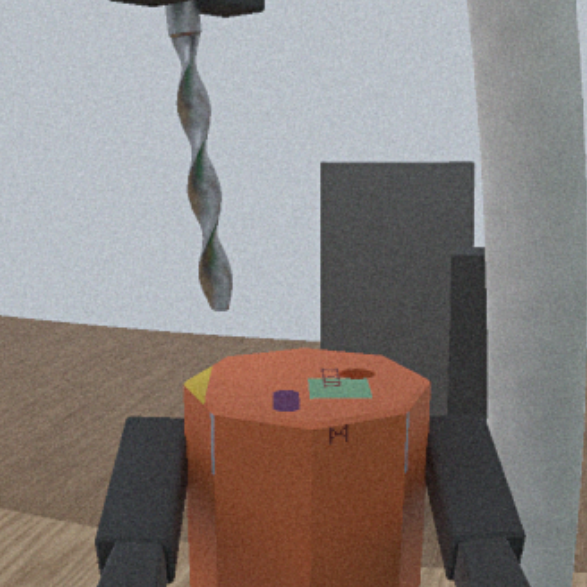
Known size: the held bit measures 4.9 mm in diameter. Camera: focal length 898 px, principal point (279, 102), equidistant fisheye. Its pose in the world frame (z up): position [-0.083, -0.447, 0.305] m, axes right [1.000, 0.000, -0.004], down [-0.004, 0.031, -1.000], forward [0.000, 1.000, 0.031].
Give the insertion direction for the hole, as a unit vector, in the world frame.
[0.00, 0.04, -1.00]
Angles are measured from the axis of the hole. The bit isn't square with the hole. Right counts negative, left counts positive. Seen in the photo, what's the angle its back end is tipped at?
7°
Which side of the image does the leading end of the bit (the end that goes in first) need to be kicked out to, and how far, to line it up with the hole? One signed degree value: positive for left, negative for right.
7°
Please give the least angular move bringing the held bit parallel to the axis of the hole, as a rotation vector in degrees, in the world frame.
[2, 7, 0]
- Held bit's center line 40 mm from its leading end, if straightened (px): (218, 31)
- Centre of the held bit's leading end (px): (219, 308)
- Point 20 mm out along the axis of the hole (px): (358, 241)
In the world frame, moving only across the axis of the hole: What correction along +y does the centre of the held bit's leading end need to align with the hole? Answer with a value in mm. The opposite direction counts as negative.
0.4
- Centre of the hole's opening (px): (356, 373)
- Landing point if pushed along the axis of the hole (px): (220, 374)
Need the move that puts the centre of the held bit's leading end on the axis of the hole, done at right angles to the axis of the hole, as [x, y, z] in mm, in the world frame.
[20.1, 0.4, -0.1]
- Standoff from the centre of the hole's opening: 10.1 mm
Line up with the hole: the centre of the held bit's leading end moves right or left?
Right
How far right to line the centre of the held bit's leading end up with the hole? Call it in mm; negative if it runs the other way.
20.0
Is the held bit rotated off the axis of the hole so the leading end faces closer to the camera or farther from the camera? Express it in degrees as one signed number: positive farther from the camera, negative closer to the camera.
-2
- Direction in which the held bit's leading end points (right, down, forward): [0.12, 0.99, -0.03]
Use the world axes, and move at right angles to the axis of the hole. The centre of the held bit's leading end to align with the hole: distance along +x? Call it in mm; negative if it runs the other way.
20.1
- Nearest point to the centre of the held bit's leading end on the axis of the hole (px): (357, 308)
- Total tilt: 7 degrees
